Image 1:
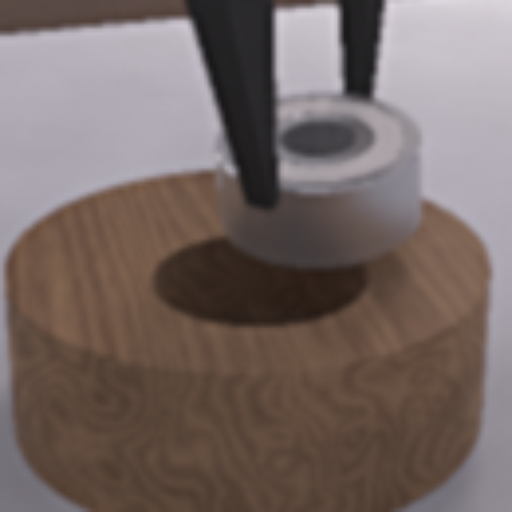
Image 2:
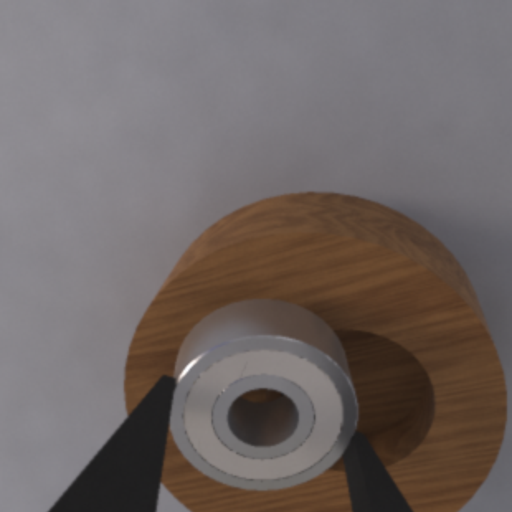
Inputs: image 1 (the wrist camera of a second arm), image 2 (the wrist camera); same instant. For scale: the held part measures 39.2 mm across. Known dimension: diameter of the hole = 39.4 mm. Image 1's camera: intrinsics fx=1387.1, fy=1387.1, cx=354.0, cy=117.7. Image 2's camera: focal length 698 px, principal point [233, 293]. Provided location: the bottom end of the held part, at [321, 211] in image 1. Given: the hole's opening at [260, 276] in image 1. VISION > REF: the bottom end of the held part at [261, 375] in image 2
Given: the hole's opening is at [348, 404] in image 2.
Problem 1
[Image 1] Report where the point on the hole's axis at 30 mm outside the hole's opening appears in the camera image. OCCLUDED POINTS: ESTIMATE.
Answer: [260, 121]
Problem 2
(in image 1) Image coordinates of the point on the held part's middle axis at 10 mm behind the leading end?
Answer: [319, 166]
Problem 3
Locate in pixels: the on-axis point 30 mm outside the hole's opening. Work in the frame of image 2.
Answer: [346, 488]
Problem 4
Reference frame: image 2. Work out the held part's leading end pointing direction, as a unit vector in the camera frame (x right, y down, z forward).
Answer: [0.01, -0.44, 0.90]
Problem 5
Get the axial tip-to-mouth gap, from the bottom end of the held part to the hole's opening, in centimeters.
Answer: 0.50
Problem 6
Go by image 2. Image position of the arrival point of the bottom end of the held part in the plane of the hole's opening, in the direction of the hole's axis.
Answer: [264, 364]
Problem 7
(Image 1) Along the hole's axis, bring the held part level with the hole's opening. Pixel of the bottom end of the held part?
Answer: [320, 235]
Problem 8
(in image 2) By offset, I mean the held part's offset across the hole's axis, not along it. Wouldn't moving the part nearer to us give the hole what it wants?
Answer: No
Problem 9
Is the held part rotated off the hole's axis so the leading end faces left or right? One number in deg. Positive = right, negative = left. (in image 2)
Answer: -9
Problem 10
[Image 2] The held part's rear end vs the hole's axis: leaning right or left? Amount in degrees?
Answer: 9 degrees right
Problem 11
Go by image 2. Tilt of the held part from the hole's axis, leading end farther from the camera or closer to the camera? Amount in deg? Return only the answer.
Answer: 1 degree closer
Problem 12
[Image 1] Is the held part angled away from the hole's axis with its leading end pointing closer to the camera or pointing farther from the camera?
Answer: Farther
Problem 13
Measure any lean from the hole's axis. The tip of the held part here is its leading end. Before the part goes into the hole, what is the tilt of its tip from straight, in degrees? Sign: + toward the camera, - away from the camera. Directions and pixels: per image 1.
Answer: -9°
